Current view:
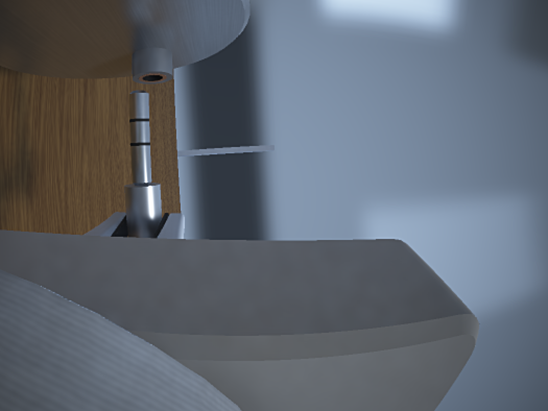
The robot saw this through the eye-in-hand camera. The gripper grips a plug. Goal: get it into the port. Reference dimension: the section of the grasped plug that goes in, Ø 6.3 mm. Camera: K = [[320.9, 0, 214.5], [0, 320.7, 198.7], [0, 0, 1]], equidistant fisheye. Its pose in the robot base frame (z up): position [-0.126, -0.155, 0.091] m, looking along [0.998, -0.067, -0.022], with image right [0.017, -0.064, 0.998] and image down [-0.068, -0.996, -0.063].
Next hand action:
Tilt the plug's rear end 6.0 degrees to the near side, pivoting on its tip. Move the plug 5 mm right. Then slide it straight in.

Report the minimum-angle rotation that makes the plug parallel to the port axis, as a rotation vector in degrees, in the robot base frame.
[-2, 0, -6]

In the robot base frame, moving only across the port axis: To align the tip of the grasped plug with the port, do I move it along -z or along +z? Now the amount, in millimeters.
4 mm +z

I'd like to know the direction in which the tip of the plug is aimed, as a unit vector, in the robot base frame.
[-0.10, 0.99, 0.04]

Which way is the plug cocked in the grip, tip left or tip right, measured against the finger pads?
Left

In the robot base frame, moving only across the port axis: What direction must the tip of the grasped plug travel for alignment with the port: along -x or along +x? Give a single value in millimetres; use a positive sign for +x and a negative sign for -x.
1
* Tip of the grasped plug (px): [138, 91]
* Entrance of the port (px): [152, 78]
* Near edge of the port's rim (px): [152, 74]
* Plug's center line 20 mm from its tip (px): [140, 153]
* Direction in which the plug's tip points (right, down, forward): [-0.03, -0.99, -0.17]
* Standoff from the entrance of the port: 4 mm
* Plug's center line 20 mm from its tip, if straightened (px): [141, 153]
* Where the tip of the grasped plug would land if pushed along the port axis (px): [138, 79]
